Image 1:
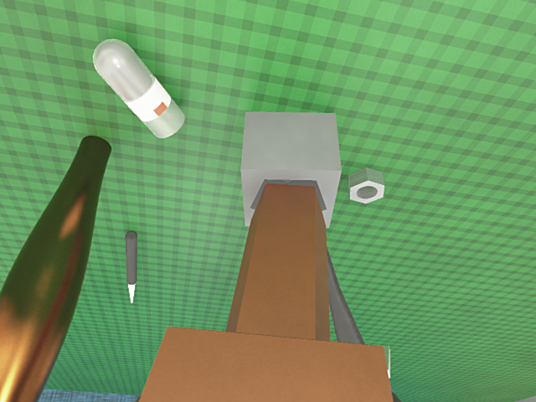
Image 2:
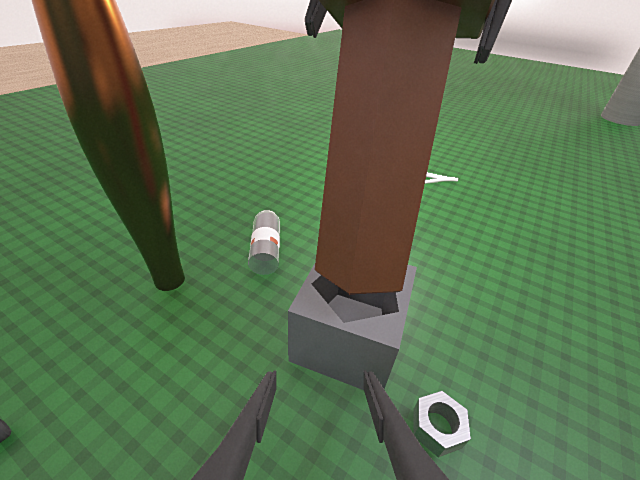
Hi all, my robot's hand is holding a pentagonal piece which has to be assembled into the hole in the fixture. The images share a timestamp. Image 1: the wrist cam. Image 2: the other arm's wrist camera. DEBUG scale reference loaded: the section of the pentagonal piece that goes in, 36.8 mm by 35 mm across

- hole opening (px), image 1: [288, 201]
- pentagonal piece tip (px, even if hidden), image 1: [288, 211]
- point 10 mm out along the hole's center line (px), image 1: [289, 217]
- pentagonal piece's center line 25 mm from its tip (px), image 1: [285, 243]
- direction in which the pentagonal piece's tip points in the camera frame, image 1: [0.10, -0.53, 0.84]
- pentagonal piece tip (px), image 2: [359, 277]
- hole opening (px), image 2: [357, 287]
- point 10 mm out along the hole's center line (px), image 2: [360, 270]
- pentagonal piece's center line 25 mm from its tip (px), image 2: [368, 220]
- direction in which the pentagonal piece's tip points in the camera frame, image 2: [-0.11, 0.94, 0.31]
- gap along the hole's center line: 6.2 mm
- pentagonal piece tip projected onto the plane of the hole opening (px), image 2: [357, 287]
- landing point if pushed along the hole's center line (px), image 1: [288, 201]
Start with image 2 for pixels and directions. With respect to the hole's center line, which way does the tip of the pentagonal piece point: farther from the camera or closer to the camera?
closer
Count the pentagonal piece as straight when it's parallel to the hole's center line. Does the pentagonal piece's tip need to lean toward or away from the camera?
It needs to lean away from the camera.
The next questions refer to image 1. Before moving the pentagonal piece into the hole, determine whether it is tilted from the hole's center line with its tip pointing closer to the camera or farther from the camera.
farther
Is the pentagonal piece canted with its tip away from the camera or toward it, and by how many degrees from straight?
Tip away from the camera, 22°
